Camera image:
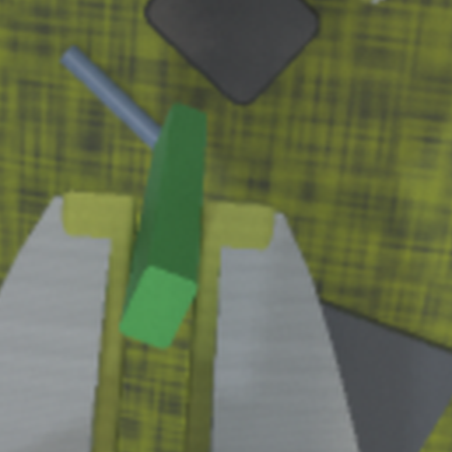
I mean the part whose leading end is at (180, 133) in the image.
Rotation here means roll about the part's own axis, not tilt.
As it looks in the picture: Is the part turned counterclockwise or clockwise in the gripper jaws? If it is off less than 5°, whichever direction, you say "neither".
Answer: clockwise
